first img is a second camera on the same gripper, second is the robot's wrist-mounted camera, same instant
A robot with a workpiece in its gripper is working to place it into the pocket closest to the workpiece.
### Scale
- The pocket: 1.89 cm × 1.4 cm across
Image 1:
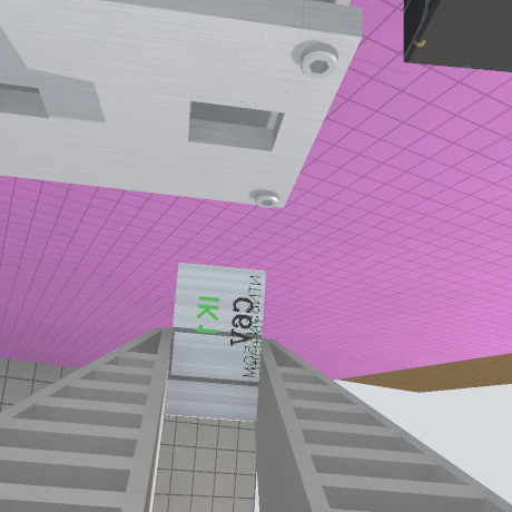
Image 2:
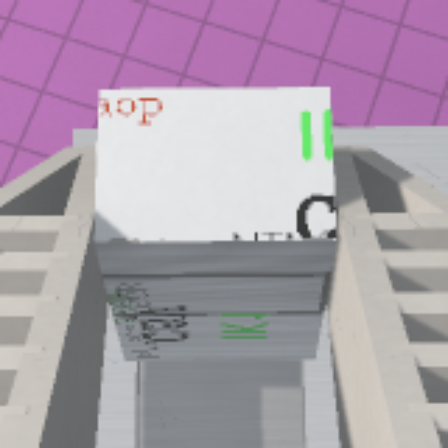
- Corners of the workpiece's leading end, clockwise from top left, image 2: (128, 235), (310, 233), (315, 359), (124, 361)
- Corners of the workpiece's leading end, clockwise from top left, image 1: (178, 262), (266, 270), (256, 286), (178, 278)
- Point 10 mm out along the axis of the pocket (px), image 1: (230, 170)
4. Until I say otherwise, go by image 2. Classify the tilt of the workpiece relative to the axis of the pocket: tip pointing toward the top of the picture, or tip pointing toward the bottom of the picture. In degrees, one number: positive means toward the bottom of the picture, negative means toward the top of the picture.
3
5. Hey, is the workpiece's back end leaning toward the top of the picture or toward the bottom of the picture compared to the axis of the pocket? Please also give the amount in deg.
Up, 3°
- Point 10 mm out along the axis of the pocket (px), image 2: (220, 385)
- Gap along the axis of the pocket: 31.4 mm
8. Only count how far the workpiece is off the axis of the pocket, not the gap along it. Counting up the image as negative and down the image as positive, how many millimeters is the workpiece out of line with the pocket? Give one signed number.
-3.7 mm
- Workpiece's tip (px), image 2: (219, 295)
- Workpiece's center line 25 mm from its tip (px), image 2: (215, 184)
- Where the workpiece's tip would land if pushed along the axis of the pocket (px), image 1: (231, 137)
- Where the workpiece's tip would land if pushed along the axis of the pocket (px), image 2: (221, 371)
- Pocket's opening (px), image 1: (233, 127)
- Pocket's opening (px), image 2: (220, 404)
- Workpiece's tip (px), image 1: (220, 274)
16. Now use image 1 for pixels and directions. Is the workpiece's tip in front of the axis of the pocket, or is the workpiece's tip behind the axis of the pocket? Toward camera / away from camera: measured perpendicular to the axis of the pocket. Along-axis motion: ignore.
Behind
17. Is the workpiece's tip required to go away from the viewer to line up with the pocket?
No
